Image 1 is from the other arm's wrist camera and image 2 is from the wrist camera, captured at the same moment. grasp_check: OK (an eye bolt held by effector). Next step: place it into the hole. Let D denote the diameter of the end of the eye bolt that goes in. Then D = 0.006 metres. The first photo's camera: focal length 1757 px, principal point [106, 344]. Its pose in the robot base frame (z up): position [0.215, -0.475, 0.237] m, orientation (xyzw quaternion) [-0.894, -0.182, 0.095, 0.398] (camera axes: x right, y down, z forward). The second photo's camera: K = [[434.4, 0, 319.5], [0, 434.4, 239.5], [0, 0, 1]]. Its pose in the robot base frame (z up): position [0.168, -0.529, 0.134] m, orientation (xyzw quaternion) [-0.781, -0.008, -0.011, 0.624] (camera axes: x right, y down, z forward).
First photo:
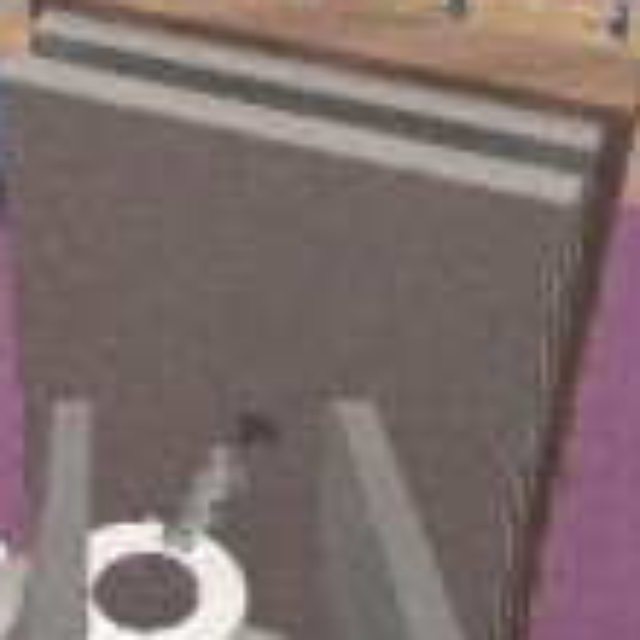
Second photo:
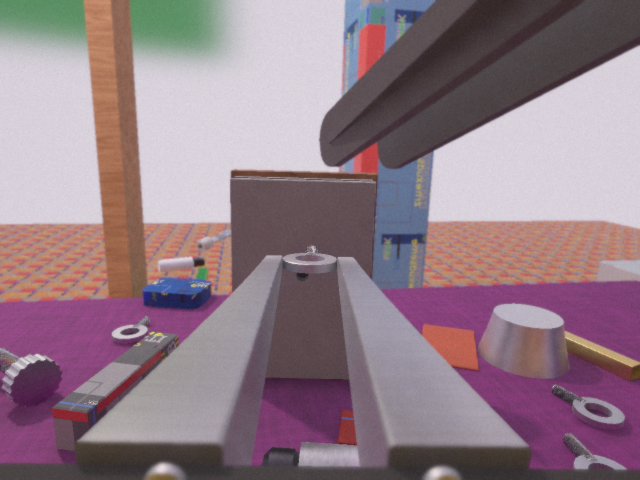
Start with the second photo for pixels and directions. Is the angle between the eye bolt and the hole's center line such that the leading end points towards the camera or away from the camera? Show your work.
If it were straight, the eye bolt would be seen about 14° from end-on
It's seen about 11° from end-on
Its rear end leans 14 - 11 = 3° towards the camera, so its leading end points away from the camera
Answer: away
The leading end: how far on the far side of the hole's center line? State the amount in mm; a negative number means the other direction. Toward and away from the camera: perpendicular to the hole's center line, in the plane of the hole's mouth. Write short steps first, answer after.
The second photo: leading end at [311, 251], hole at [302, 275]
The first photo: leading end at [224, 469], hole at [256, 432]
Let g be the gap along the axis, d the offset away from the second photo's camera, and s the offset to the right in the second photo
s ≈ 3.4 mm
In the second photo it looks -11.5 mm out along the axis: 0.3 g + 0.95 d - 0.02 s = -11.5
In the first photo it looks 5.8 mm out along the axis: 0.74 g + 0.66 d - 0.15 s = 5.8
Solving: g = 26.8 mm, d = -20.5 mm
Answer: -20.5
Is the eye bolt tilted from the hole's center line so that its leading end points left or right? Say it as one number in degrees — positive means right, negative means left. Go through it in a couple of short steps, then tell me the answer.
Leading end at [311, 251]
30 mm back along its center line: [309, 265]
If it were straight, that would be at [310, 269]
The difference has a component of 1.6 px left
At about 2.53 px/mm, that's 1.6 / 2.53 = 0.6 mm
Its rear end leans asin(0.6 / 30) = 1° that way, so its leading end points right
Answer: +1
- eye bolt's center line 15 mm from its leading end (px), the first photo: [176, 550]
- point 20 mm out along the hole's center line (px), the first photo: [204, 531]
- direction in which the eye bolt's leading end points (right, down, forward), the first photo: [0.42, -0.57, 0.71]
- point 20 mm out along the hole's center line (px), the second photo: [300, 287]
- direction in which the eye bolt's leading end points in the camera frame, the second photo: [0.01, -0.17, 0.99]
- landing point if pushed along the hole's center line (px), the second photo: [312, 238]
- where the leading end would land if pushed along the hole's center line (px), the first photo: [297, 333]
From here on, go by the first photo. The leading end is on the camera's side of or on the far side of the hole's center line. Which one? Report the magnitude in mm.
20.7 mm to the camera's side
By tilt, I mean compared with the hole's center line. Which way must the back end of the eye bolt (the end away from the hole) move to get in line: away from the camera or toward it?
Away from the camera
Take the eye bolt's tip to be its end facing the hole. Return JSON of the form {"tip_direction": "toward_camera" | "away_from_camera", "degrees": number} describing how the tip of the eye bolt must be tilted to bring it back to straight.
{"tip_direction": "toward_camera", "degrees": 3}
